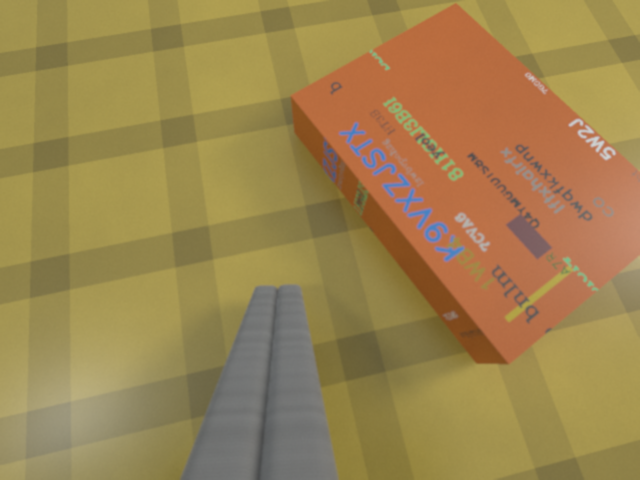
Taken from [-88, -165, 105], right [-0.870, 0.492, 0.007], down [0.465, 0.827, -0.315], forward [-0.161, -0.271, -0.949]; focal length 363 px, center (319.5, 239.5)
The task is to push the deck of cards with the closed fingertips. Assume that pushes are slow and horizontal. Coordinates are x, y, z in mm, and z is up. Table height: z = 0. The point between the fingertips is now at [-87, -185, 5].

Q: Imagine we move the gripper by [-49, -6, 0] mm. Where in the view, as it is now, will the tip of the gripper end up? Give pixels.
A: [413, 199]

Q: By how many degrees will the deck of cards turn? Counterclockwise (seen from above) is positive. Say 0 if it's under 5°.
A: 0
